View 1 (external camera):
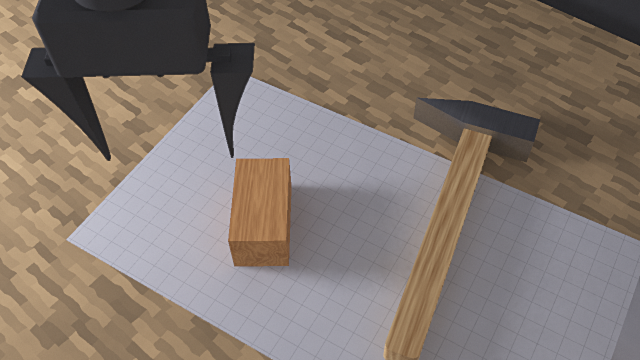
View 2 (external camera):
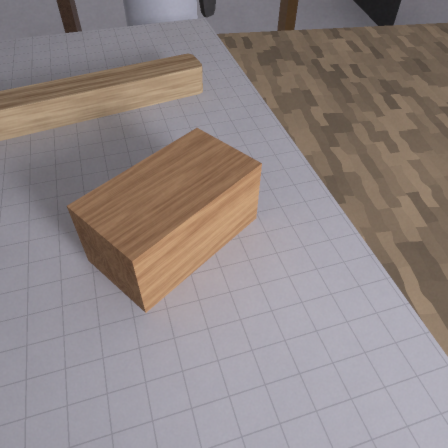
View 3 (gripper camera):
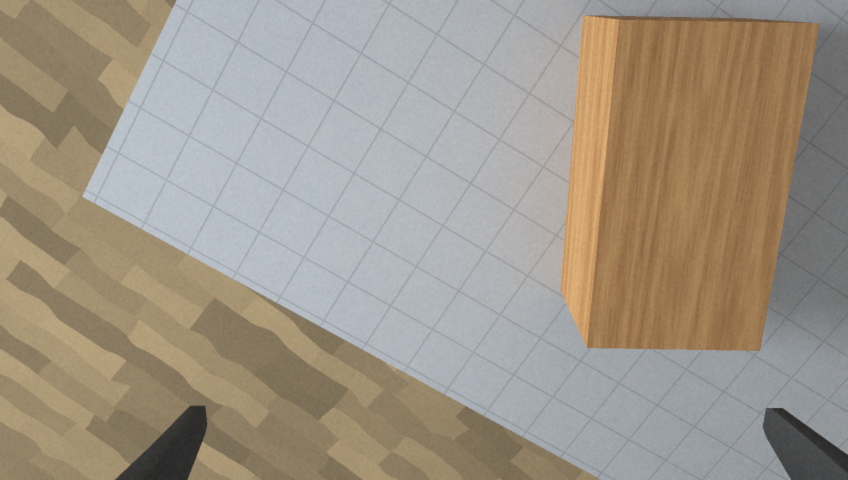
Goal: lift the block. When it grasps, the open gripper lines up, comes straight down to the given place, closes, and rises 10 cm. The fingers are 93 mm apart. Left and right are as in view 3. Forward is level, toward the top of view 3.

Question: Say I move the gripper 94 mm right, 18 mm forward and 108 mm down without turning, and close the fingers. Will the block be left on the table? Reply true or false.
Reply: true

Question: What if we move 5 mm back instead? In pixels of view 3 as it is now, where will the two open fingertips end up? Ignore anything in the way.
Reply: (209, 442) and (759, 445)

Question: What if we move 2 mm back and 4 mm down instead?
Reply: (213, 411) and (752, 413)
